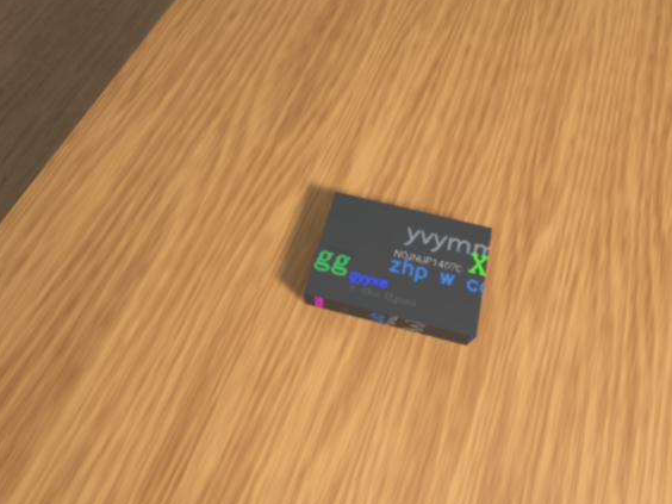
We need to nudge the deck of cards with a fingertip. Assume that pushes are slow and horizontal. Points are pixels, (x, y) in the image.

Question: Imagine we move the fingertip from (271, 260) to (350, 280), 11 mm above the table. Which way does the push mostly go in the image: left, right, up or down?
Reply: right

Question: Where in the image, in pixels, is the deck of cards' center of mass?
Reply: (398, 266)

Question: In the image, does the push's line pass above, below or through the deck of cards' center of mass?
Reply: Below it

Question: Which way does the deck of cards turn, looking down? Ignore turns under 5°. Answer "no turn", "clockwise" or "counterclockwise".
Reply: counterclockwise
